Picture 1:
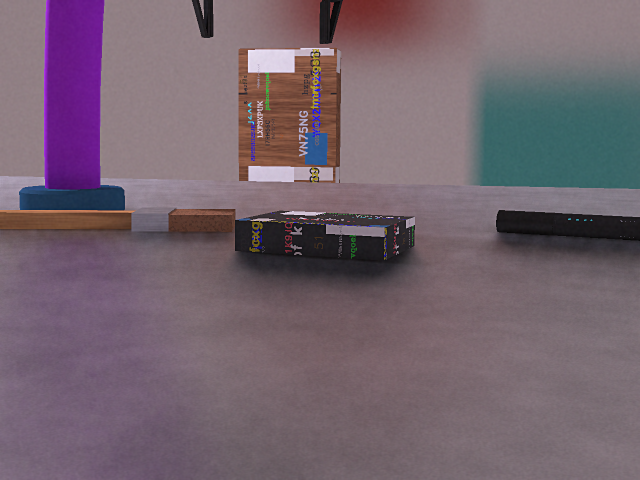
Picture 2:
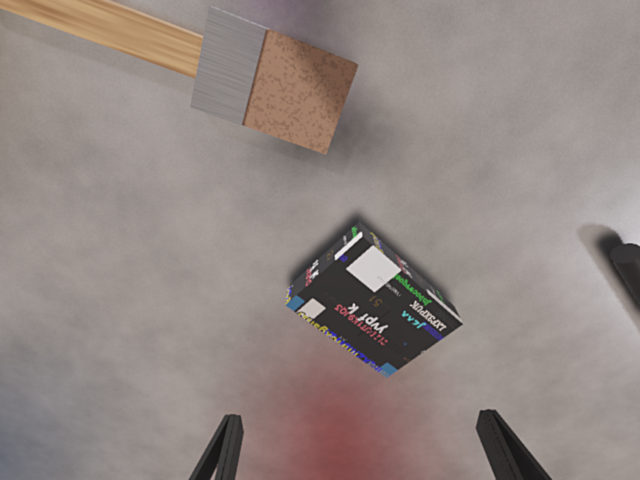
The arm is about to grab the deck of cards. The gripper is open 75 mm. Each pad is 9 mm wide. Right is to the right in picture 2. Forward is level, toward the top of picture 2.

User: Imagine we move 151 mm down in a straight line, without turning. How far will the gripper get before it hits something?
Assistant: About 130 mm
